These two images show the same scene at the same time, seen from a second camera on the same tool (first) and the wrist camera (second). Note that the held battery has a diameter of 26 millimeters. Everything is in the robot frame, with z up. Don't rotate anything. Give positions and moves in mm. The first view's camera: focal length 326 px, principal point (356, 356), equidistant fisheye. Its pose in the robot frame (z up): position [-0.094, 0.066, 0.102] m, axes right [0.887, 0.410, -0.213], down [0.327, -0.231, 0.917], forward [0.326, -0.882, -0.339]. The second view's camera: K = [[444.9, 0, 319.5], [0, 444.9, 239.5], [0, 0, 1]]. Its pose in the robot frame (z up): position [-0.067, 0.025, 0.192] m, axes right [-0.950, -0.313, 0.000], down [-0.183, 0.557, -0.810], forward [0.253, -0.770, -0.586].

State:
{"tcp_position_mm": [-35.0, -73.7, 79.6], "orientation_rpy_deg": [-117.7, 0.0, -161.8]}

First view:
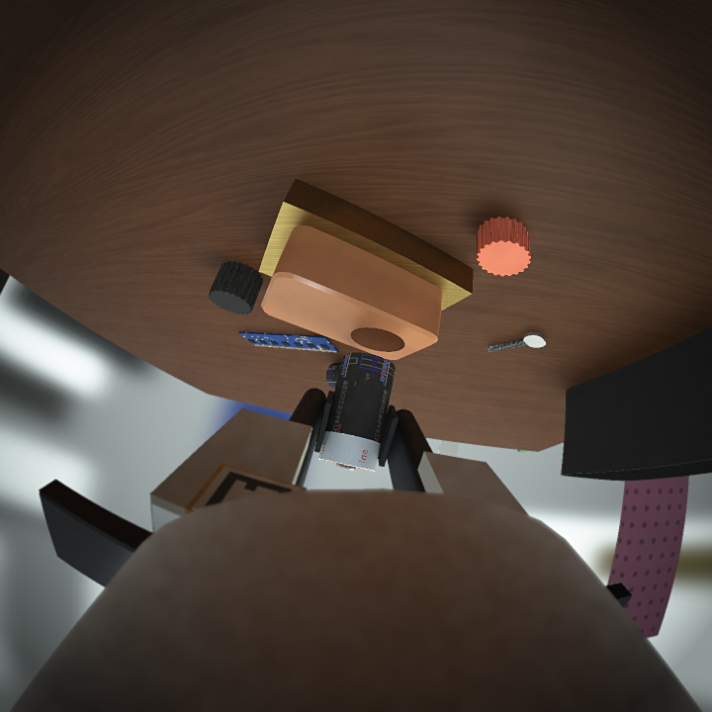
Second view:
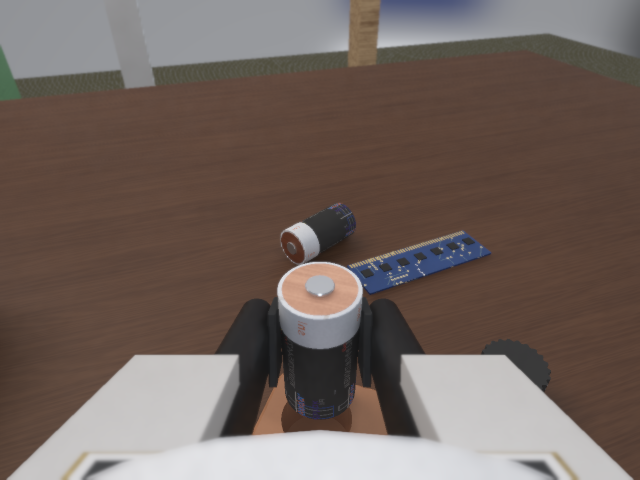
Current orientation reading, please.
[-117.7, 0.0, -161.8]

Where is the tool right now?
[-35.0, -73.7, 79.6]

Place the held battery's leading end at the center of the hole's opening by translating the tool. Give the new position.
[-35.5, -68.1, 69.4]
